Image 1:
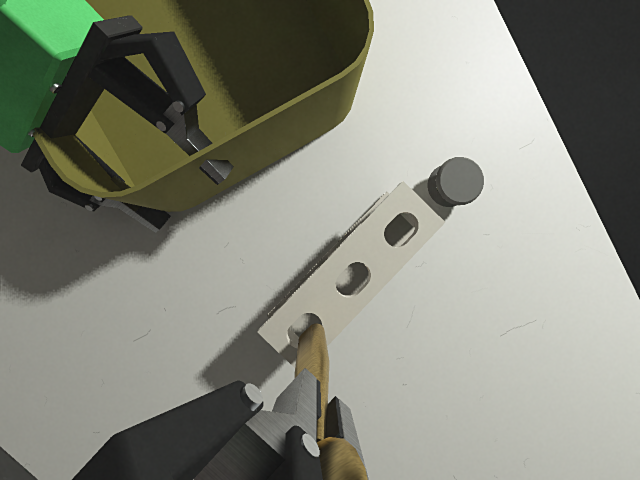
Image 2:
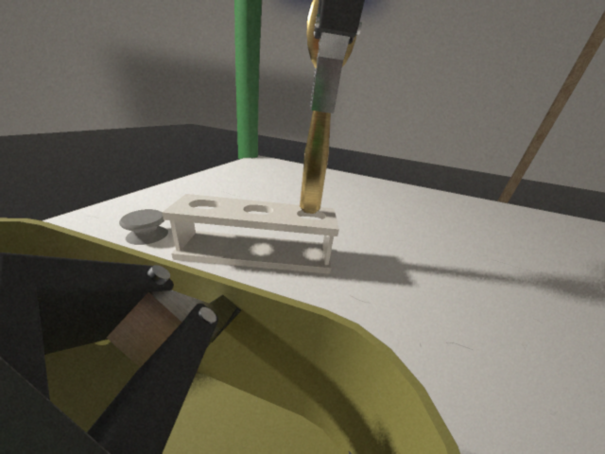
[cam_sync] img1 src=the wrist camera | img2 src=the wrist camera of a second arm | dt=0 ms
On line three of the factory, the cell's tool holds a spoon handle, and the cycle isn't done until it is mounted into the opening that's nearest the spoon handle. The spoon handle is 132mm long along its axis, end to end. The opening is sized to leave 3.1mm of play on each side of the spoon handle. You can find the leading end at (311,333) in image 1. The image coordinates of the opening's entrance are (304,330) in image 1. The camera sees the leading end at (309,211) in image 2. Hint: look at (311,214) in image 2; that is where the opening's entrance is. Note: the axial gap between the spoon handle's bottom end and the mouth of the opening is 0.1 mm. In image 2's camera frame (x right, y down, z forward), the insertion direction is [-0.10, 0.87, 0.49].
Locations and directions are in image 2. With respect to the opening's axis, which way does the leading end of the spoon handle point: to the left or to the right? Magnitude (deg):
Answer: 0°
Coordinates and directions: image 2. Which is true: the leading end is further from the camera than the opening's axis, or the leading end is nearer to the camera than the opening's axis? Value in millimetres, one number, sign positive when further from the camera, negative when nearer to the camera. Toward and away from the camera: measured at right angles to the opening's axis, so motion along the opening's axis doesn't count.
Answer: 4
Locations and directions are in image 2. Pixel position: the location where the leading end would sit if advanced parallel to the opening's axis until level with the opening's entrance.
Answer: (309,212)
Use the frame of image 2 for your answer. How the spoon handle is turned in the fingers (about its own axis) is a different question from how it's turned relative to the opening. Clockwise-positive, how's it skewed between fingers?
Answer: +4°
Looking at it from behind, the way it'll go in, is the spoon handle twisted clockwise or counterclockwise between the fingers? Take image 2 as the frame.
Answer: clockwise
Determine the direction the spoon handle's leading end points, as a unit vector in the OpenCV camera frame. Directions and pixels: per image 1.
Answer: [-0.03, 0.01, 1.00]
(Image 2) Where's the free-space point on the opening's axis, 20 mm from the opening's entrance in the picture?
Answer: (314,190)
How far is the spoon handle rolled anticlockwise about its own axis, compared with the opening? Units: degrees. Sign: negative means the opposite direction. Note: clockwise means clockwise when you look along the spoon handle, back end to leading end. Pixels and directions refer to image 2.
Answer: -2
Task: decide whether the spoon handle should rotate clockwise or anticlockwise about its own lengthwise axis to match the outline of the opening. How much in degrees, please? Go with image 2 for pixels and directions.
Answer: 2° anticlockwise
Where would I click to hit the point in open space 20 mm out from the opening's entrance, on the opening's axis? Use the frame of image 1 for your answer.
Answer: (303,343)
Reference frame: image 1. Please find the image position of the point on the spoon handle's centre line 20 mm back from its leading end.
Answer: (311,346)
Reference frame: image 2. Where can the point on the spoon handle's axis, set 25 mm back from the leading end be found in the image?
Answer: (313,181)
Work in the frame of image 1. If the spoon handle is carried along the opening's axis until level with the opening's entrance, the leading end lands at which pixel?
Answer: (311,333)
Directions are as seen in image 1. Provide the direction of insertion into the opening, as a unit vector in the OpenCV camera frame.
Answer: [-0.03, 0.01, 1.00]
